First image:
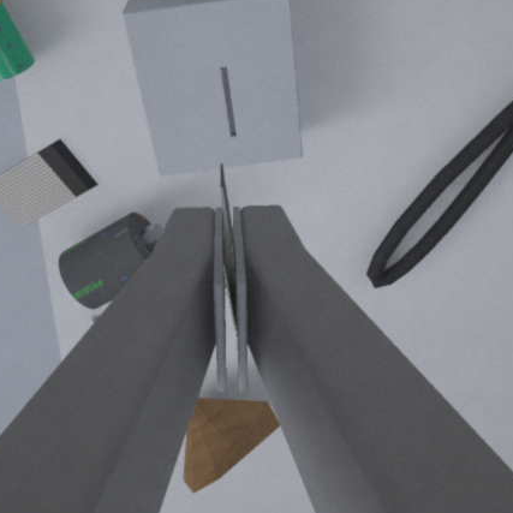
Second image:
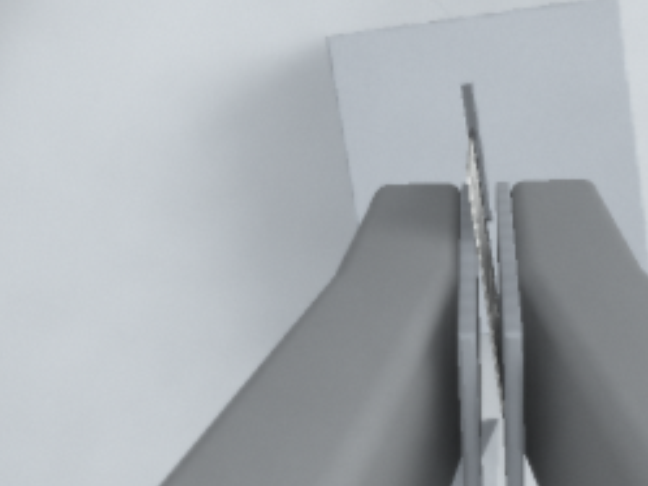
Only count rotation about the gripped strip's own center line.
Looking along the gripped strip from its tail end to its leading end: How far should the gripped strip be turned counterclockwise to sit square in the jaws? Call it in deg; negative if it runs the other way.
-7

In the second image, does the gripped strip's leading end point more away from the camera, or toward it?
away
